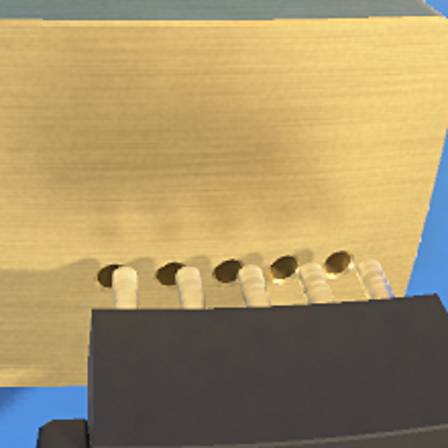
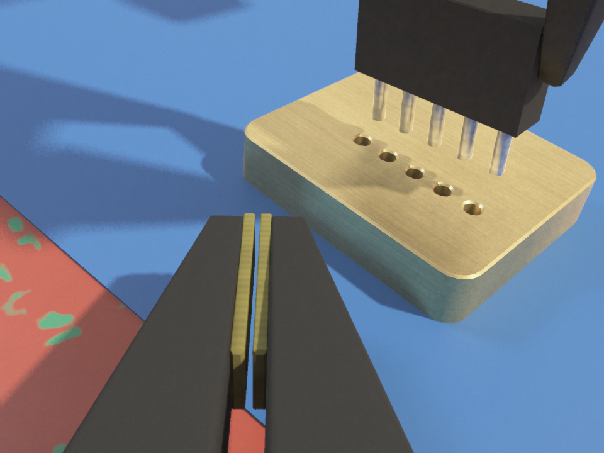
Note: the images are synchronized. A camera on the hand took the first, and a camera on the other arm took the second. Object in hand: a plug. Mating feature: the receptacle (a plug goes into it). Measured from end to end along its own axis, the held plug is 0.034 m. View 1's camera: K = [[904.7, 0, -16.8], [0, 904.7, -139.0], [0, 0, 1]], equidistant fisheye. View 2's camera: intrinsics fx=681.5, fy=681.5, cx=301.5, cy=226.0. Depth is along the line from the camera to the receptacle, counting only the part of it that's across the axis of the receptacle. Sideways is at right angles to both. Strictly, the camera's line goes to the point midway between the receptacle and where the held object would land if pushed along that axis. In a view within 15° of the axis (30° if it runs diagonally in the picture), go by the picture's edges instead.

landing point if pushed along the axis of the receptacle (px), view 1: [237, 247]
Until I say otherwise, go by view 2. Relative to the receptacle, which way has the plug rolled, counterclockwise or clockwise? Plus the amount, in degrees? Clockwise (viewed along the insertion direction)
counterclockwise, 1 degree
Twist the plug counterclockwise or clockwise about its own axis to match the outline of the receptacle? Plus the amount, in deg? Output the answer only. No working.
clockwise, 1 degree
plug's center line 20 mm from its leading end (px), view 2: [446, 60]
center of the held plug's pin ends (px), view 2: [433, 143]
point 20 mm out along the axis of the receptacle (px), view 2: [433, 95]
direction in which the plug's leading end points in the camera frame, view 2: [-0.01, 0.78, 0.63]
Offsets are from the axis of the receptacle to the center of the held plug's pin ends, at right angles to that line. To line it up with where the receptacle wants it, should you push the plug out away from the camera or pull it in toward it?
Pull in
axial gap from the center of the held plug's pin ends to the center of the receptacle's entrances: 6.3 mm
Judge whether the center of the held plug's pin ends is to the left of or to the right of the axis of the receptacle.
right
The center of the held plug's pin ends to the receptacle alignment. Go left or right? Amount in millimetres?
left, 2.6 mm
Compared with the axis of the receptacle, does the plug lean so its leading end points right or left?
right
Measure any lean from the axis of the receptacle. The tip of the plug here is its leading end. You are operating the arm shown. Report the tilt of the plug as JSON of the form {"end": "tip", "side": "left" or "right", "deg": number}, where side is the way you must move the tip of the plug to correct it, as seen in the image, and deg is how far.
{"end": "tip", "side": "left", "deg": 5}
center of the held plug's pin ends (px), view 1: [249, 274]
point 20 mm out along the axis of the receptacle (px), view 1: [267, 369]
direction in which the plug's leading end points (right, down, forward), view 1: [0.09, -0.18, 0.98]
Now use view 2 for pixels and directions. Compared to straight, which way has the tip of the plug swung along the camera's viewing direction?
Toward the camera
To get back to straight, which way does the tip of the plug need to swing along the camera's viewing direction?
Away from the camera
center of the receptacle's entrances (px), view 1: [229, 273]
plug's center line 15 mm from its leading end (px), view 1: [269, 349]
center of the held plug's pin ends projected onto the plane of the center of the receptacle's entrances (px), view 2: [428, 165]
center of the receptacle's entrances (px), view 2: [414, 172]
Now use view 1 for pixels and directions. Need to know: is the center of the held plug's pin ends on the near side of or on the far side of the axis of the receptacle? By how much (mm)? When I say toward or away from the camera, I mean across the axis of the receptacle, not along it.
near side, 3.7 mm
